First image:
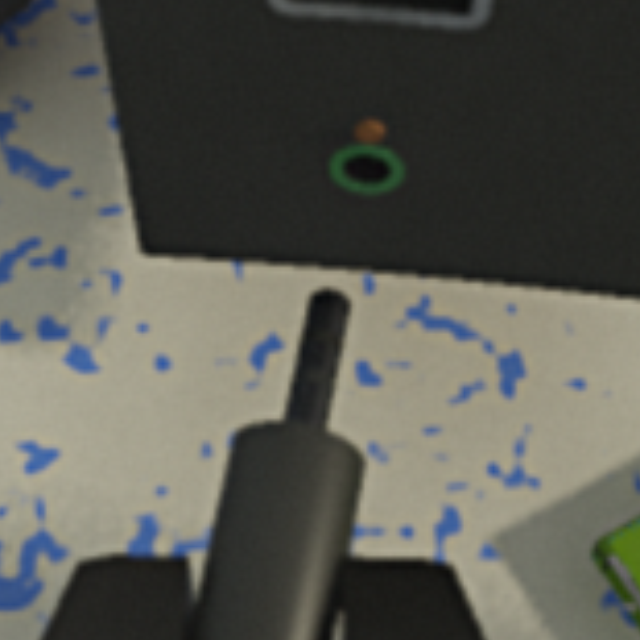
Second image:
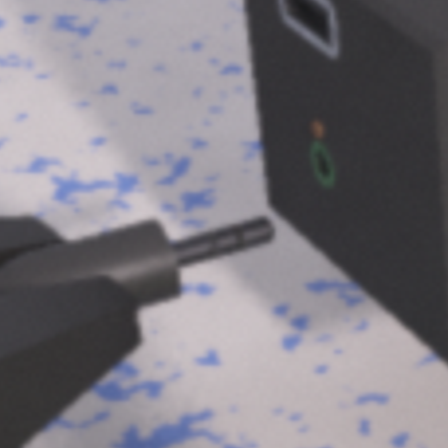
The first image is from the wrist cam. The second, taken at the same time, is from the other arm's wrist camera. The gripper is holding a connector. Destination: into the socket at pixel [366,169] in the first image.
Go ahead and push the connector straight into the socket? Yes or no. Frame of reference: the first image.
No. Swing the connector's back end 5° right, pivoting on its tip. Shift the connector 1.8 mm right and 7.6 mm towards the camera. Then slide it straight in.
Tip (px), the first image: (331, 296)
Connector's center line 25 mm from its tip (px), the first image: (270, 591)
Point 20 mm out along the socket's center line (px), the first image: (346, 394)
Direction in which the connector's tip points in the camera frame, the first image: [0.18, -0.93, 0.31]
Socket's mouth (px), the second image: (322, 164)
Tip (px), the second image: (271, 228)
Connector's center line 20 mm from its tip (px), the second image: (120, 271)
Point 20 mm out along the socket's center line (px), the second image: (176, 209)
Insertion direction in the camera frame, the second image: [0.84, -0.37, 0.39]
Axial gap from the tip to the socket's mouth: 7.0 mm
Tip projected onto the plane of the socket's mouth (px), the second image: (320, 212)
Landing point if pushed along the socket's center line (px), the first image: (338, 225)
